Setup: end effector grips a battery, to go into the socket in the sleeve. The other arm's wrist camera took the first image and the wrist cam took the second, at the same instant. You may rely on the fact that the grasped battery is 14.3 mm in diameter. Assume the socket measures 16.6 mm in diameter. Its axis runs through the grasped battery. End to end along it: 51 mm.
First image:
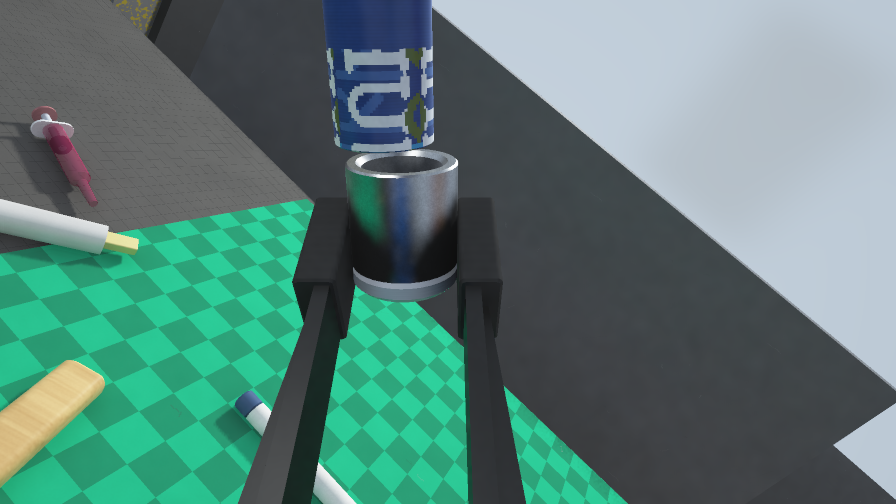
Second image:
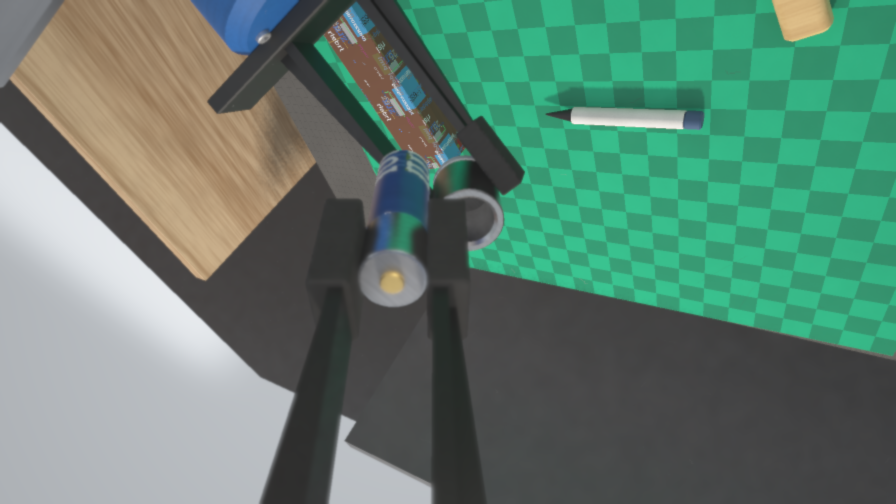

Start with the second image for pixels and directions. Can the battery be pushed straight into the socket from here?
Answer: Not yet. Move the battery 1.91 cm right and 2.19 cm away from the camera. Then guide it straight in.
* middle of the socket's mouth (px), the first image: (401, 160)
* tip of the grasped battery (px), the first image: (384, 143)
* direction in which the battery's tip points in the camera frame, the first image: [0.01, 0.92, 0.40]
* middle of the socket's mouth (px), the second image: (468, 221)
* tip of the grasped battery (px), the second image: (403, 173)
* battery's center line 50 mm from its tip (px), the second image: (392, 280)
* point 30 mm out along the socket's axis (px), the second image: (474, 278)
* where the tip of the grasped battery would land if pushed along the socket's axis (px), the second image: (405, 158)
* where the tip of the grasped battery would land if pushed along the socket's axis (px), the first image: (387, 207)
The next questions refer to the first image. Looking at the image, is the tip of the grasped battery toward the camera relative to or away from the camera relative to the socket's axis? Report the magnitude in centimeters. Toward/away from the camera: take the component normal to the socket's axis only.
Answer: toward, 2.89 cm
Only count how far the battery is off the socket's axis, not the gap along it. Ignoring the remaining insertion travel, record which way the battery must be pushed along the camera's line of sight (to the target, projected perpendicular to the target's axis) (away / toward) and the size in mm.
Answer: Away, 28.9 mm
